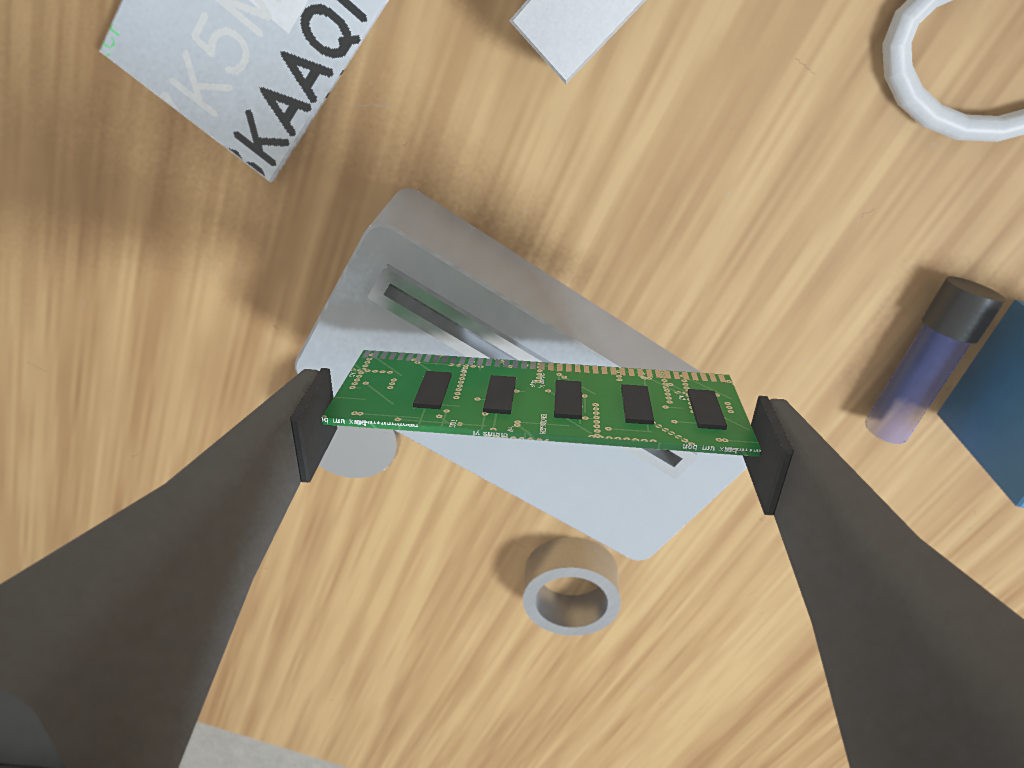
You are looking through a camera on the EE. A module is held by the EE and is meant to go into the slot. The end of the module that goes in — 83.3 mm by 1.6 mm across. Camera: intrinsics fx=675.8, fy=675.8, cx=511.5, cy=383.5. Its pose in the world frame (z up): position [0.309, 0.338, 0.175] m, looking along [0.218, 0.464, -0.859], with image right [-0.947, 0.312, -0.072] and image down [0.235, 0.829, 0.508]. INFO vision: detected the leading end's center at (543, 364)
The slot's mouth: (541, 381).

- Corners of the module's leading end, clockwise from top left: (372, 350), (720, 373), (719, 379), (372, 356)
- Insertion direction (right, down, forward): [0.07, -0.51, 0.86]
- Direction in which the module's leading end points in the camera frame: [0.08, -0.48, 0.87]
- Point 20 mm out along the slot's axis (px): (537, 427)
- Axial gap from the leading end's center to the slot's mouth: 7 mm
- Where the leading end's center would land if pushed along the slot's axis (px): (544, 350)
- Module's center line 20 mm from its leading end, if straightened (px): (540, 412)
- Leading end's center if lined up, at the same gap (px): (540, 395)
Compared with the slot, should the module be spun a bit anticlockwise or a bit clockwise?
clockwise
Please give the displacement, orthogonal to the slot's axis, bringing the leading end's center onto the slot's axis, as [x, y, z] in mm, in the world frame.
[3.2, 7.7, 0.0]
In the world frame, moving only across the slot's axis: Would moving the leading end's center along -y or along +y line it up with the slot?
+y
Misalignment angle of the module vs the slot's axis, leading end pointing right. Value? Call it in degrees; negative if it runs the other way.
1
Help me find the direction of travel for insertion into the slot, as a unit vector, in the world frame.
[0.00, 0.00, -1.00]
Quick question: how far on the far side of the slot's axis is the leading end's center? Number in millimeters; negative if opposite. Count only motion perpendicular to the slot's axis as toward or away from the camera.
-8
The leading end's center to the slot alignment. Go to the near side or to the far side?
Far side
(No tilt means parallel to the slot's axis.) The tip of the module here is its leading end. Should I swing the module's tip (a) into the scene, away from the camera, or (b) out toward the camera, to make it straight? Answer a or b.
b
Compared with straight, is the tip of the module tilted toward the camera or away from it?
The tip is tilted 2° away from the camera.
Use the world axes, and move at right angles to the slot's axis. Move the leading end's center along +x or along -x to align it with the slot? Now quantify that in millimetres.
+x, 3 mm
